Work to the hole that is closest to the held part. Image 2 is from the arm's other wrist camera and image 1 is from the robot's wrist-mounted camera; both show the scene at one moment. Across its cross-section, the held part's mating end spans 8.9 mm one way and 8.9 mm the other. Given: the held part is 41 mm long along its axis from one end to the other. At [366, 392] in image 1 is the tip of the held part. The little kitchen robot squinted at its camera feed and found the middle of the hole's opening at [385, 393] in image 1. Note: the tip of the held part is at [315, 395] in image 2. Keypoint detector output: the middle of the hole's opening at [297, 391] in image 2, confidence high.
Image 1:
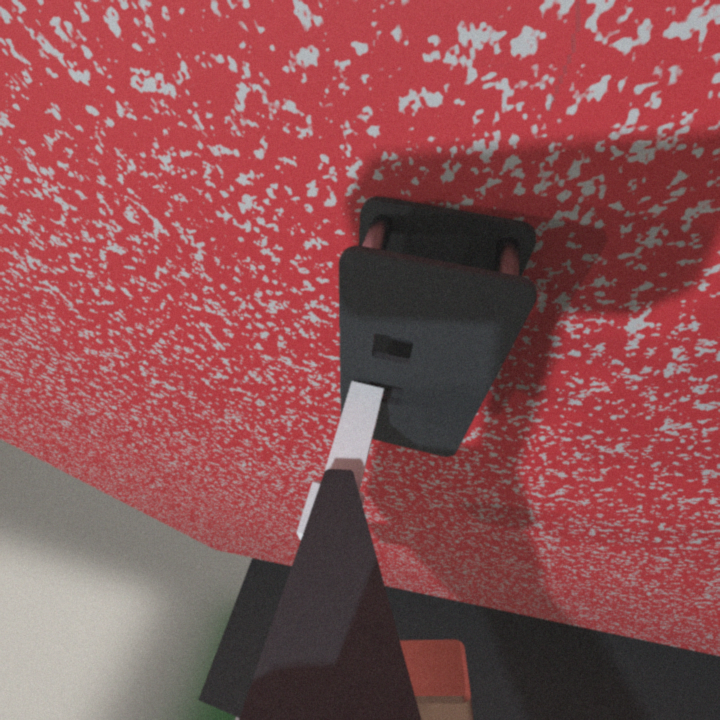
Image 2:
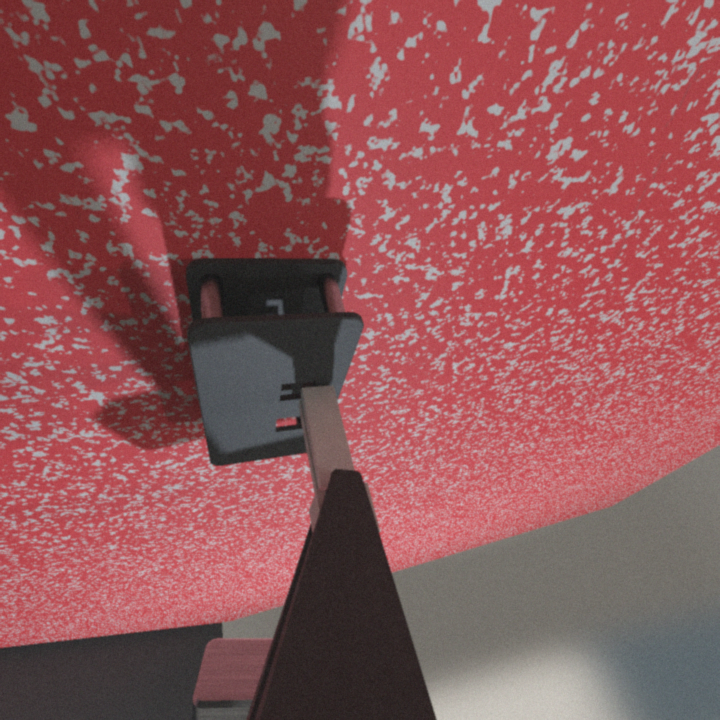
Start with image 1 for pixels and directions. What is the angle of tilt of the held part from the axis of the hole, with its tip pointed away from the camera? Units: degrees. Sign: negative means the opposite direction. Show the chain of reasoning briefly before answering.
If it were straight, the held part would be seen about 59° from end-on
It's seen about 62° from end-on
Its rear end leans 62 - 59 = 3° away from the camera, so its tip points towards the camera
Answer: -3

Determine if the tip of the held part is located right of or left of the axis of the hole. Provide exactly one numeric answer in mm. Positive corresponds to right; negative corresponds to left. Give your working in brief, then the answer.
Tip at [366, 392], hole at [385, 393]
Gap along the axis ≈ 1.5 mm
Pushed straight in, it lands at [368, 388]
Its miss has a component of 17.9 px left
Scale that way ≈ 3.56 px/mm
Offset = 17.9 / 3.56 = 5.0 mm
Answer: -5.0

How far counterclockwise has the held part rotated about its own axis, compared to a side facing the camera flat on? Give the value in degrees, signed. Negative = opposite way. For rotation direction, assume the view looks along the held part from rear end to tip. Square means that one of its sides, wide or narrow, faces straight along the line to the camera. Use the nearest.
4
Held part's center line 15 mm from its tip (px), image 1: [353, 442]
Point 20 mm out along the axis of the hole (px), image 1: [368, 459]
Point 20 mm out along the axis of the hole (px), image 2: [310, 459]
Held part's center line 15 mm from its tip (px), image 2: [326, 443]
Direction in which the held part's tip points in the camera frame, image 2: [-0.25, -0.78, 0.57]
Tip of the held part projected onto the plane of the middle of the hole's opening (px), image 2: [314, 390]

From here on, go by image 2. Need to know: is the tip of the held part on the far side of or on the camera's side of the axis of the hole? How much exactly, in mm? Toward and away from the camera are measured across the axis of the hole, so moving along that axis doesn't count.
1.8 mm to the far side

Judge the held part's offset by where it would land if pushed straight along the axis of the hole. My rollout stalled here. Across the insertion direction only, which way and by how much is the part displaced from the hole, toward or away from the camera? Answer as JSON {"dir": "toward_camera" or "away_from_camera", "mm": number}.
{"dir": "away_from_camera", "mm": 1.8}
